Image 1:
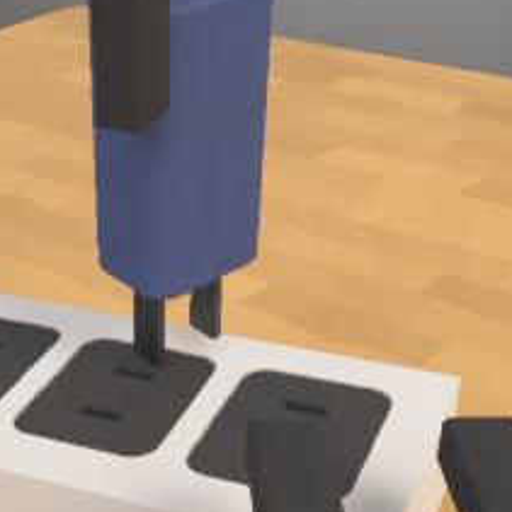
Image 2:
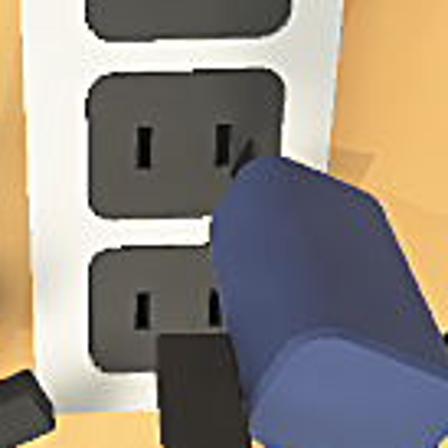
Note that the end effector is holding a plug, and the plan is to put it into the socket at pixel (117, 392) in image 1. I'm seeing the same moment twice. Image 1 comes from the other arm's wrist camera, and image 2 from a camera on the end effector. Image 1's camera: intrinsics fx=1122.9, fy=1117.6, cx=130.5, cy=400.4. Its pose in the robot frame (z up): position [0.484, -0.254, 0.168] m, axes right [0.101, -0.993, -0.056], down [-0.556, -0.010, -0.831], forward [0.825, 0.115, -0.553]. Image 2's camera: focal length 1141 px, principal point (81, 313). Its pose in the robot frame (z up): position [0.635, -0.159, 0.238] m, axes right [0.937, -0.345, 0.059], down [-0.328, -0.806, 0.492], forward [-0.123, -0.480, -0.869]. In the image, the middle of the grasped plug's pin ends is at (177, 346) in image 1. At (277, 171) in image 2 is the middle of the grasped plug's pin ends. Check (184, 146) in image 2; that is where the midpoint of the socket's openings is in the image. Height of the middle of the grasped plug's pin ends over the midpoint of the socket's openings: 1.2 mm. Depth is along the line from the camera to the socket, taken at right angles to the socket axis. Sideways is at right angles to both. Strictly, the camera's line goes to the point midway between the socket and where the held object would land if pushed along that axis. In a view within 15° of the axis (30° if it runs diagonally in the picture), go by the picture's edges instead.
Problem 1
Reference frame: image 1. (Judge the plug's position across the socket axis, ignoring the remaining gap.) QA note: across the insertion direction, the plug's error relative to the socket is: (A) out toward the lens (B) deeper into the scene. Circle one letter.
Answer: B

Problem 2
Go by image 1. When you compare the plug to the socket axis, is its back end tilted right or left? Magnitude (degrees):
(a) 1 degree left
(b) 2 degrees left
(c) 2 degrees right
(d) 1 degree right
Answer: c

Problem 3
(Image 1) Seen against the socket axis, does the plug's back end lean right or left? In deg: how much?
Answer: right, 2 degrees

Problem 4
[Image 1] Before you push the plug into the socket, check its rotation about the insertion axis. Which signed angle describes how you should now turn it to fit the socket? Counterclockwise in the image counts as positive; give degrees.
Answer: +25°

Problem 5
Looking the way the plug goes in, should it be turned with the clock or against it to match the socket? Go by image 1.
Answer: Against it

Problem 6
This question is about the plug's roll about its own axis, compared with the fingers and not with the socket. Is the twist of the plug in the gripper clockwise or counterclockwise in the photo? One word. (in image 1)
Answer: clockwise

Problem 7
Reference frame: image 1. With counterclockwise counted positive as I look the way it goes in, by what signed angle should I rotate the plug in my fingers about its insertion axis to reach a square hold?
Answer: 25°

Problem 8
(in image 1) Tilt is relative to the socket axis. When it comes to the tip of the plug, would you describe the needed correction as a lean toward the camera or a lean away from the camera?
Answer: Toward

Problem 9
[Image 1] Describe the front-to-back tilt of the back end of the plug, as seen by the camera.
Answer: Leaning toward the camera

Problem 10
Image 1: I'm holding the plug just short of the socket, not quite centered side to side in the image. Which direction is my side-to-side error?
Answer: Rightward.

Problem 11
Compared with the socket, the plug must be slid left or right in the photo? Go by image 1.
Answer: Left
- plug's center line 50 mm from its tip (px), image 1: (180, 66)
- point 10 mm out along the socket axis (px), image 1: (113, 340)
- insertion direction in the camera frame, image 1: [0.06, 0.83, 0.55]
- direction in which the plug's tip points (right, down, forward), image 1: [0.02, 0.78, 0.62]
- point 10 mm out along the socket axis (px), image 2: (193, 170)
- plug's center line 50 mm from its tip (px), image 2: (335, 350)
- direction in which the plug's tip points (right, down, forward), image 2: [0.00, -0.55, 0.83]
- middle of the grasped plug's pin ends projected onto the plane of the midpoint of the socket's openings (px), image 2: (275, 168)
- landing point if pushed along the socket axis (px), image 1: (177, 352)
